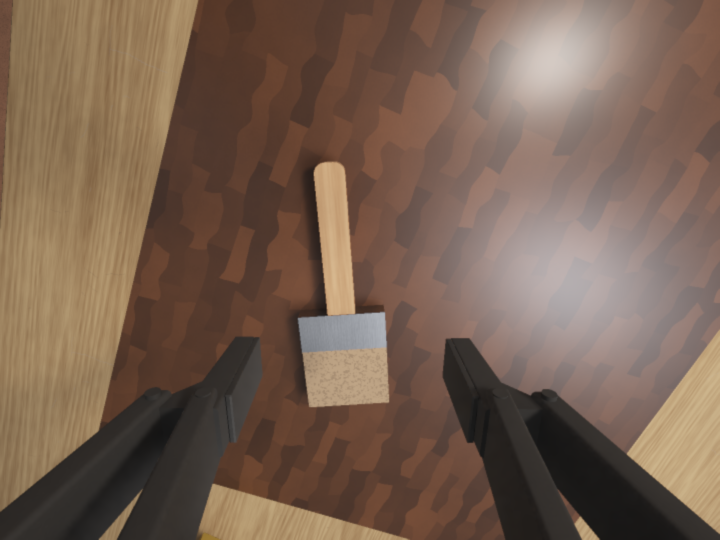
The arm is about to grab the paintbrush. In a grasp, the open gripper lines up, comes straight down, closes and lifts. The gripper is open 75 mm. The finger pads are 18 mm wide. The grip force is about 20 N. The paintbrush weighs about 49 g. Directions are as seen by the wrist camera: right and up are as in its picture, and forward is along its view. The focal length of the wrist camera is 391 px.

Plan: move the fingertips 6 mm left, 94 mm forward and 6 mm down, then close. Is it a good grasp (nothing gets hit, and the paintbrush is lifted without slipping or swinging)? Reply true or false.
false

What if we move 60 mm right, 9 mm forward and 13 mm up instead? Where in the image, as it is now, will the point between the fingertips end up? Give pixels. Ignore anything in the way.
(491, 322)

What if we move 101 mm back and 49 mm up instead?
(341, 186)
